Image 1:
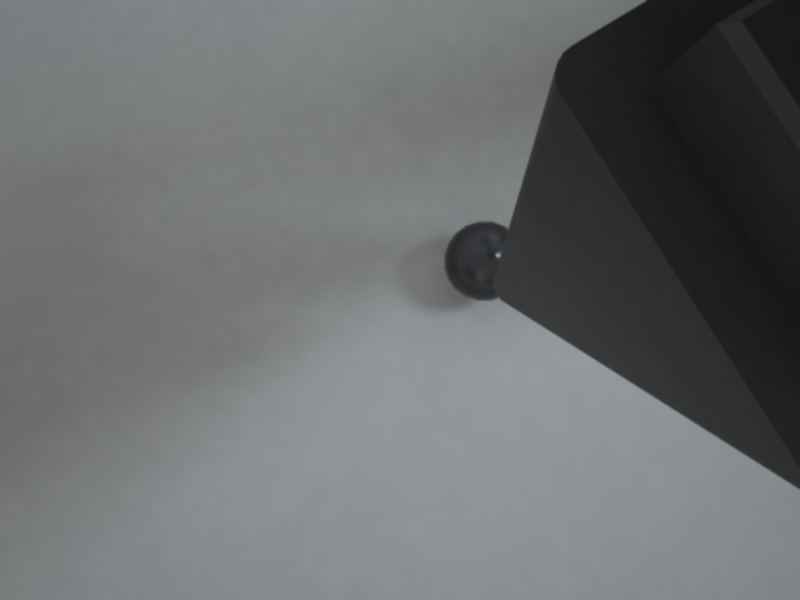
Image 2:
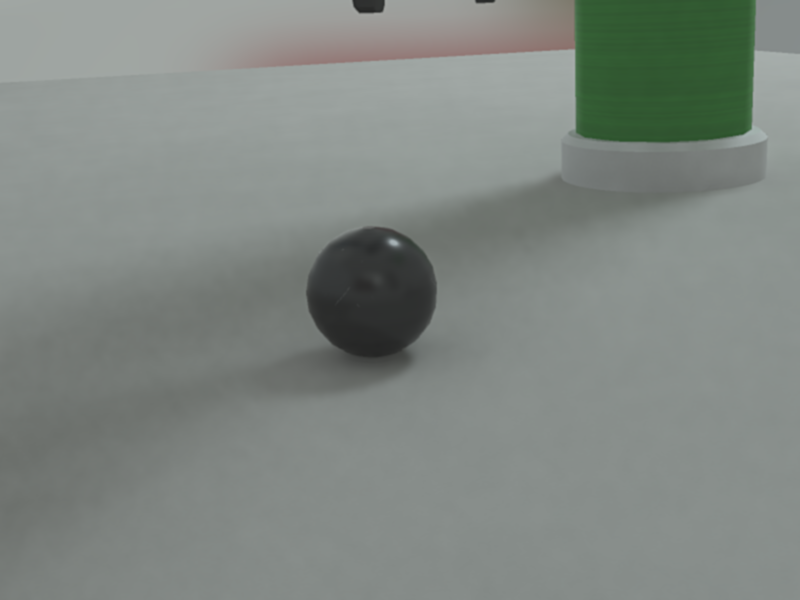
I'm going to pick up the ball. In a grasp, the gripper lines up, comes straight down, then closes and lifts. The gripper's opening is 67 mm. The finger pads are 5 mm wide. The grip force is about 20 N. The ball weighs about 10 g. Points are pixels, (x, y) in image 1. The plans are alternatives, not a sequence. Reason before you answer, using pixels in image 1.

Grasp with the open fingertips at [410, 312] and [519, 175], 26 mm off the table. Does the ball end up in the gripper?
Way in: clear.
The fingers overlap it by 4 mm from their tips.
They meet a corner or a slope.
That's too steep for friction to hold.
Answer: No

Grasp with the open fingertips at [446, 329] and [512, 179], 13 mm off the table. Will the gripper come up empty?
Way in: clear.
The fingers overlap it by 18 mm from their tips.
Width at the pads: 31 mm
Once gripped, the pads press on it head-on.
Weight: about 10 g
Center of mass: [483, 261], 3 mm horizontally from the middle of where it's gripped
The pads can hold that.
Answer: No.

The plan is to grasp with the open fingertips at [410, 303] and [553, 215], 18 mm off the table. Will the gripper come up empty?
Way in: clear.
The fingers overlap it by 14 mm from their tips.
Width at the pads: 30 mm
Once gripped, the pads press on it about 10° from head-on.
Weight: about 10 g
Center of mass: [483, 261], 1 mm horizontally from the middle of where it's gripped
The pads can hold that.
Answer: No.

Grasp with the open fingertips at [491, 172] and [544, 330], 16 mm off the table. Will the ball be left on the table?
Way in: clear.
The fingers overlap it by 10 mm from their tips.
They meet a corner or a slope.
That's too steep for friction to hold.
Answer: Yes.

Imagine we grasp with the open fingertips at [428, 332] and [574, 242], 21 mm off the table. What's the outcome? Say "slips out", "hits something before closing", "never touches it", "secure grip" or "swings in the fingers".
Way in: clear.
The fingers overlap it by 8 mm from their tips.
They meet a corner or a slope.
That's too steep for friction to hold.
Answer: slips out

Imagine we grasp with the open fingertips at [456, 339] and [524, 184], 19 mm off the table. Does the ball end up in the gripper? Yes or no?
Way in: clear.
The fingers overlap it by 13 mm from their tips.
Width at the pads: 30 mm
Once gripped, the pads press on it about 10° from head-on.
Weight: about 10 g
Center of mass: [483, 261], 2 mm horizontally from the middle of where it's gripped
The pads can hold that.
Answer: Yes
